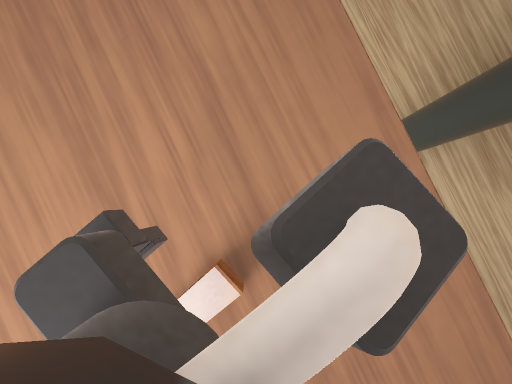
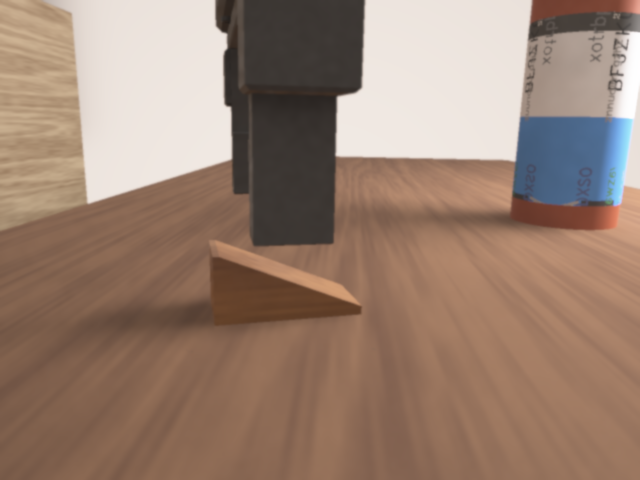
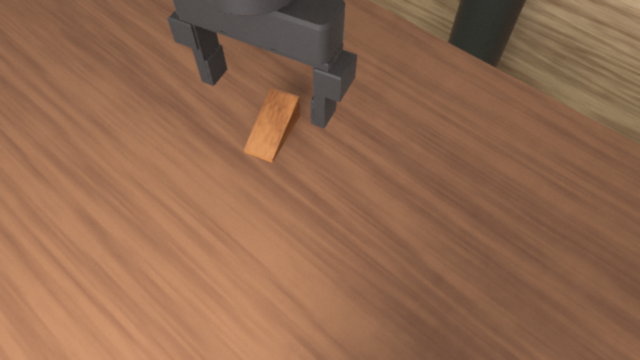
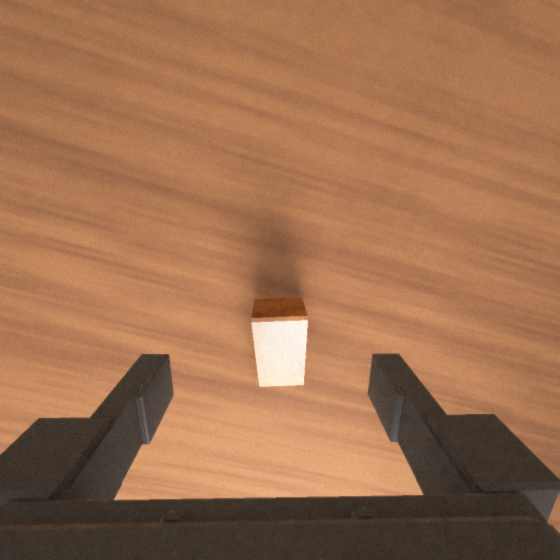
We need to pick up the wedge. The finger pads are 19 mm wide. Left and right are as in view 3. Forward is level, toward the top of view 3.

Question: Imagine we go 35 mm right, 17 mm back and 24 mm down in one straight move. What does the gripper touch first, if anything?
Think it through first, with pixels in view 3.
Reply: Path of the gripper's tip: (267, 95) to (317, 135)
Height above the table: 35 mm to 10 mm
After 37 mm, a finger hits the wedge at (266, 98).
Answer: The wedge
